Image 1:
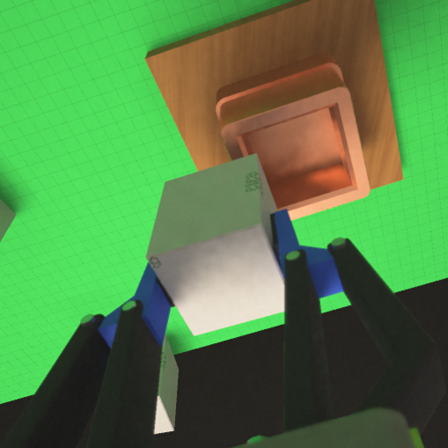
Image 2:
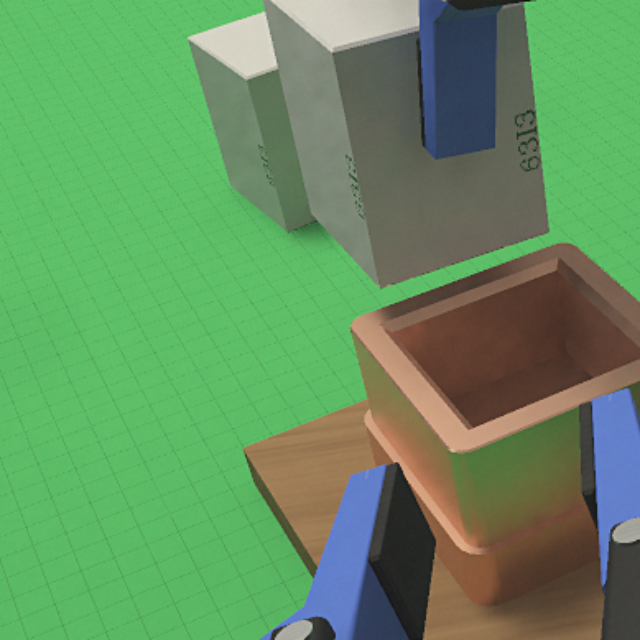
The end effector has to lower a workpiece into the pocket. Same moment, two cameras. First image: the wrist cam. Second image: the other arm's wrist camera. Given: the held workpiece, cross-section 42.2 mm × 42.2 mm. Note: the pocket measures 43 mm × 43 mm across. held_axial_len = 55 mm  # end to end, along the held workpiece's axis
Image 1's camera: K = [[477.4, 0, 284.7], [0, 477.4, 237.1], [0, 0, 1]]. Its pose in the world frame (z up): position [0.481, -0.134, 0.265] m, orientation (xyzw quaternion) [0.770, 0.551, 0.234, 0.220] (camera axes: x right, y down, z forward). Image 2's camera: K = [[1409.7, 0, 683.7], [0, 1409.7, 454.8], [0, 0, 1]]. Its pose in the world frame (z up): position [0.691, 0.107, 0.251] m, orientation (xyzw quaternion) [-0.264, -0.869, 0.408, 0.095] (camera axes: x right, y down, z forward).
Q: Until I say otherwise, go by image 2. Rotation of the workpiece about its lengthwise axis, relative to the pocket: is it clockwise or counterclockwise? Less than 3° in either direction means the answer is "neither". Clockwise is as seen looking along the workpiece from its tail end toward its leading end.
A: neither

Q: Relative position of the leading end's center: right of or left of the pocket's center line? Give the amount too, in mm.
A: 15.4 mm left

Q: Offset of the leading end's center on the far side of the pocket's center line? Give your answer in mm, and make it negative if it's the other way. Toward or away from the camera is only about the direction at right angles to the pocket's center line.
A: 34.1

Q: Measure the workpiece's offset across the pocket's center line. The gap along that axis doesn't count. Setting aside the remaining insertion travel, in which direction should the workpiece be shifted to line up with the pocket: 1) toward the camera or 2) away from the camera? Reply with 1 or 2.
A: 1

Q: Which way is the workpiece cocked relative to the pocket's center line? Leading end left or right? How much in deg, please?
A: 1° left

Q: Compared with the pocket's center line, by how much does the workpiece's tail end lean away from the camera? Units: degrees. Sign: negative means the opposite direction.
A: 2
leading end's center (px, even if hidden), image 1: (227, 205)
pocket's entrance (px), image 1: (300, 164)
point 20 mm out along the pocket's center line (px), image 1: (306, 185)
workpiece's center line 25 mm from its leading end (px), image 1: (226, 237)
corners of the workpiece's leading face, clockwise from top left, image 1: (167, 181), (255, 154), (282, 228), (203, 251)
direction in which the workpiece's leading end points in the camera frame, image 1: [-0.08, -0.58, 0.81]
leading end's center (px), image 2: (428, 225)
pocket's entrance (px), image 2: (517, 336)
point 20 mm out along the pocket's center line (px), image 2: (505, 261)
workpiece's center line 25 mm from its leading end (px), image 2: (411, 126)
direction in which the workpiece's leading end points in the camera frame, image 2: [0.04, 0.79, 0.62]
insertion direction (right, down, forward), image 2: [0.05, 0.76, 0.65]
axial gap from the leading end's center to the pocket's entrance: 11.8 mm
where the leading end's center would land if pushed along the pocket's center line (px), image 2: (436, 267)
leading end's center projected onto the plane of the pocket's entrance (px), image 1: (227, 192)

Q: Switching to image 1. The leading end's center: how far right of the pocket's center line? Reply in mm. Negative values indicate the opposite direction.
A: -36.3

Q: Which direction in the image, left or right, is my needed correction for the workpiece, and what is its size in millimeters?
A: Right, 36.3 mm

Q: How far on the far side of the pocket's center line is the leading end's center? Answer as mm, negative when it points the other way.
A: 9.0

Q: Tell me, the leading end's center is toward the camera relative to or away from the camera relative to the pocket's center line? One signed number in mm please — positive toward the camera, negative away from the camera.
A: -9.0
